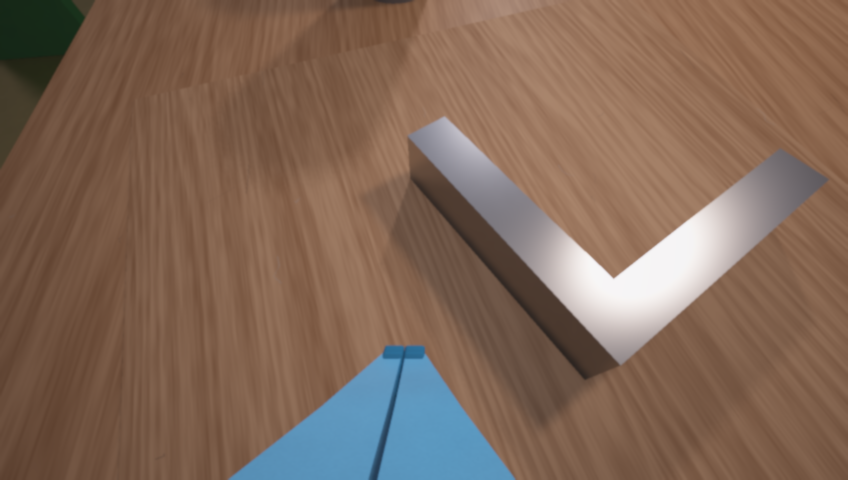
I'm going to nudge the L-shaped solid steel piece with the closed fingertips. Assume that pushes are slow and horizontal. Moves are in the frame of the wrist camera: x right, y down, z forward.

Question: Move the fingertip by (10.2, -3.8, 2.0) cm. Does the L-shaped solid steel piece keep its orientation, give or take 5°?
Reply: No

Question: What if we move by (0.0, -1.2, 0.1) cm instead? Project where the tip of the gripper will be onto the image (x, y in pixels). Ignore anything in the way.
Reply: (404, 330)
